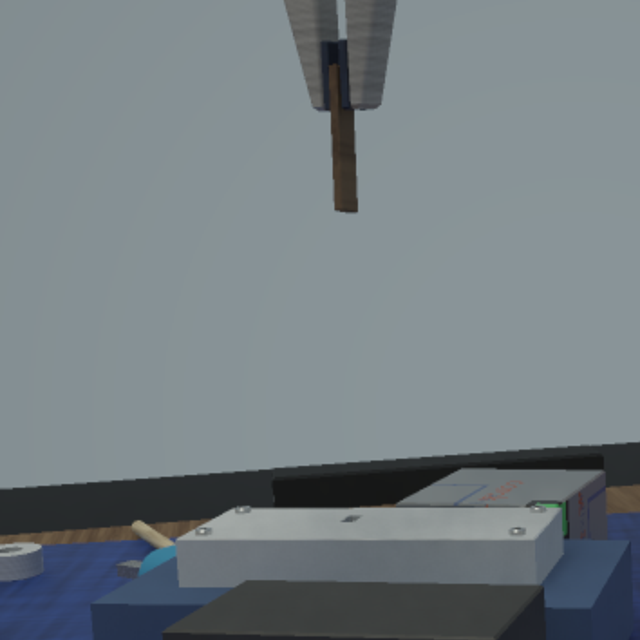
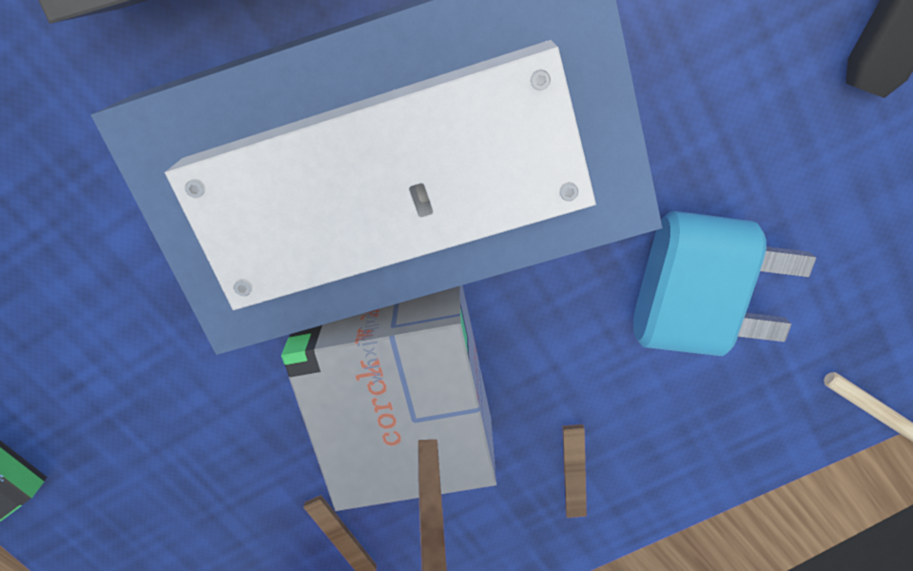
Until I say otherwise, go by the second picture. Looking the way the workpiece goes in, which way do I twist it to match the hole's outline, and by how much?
Counterclockwise, 18°

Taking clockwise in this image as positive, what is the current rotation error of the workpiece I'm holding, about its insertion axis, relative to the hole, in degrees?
+18°

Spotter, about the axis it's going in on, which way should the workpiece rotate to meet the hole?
Counterclockwise

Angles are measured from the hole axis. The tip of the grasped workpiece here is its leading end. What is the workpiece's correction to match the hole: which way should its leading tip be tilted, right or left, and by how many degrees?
Right, 4 degrees

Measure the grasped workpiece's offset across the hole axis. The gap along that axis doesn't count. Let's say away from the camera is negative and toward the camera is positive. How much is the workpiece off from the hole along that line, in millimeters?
-10.7 mm

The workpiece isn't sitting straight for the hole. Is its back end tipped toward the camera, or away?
Away

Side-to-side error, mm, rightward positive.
4.7 mm

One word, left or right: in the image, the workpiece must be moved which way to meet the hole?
left
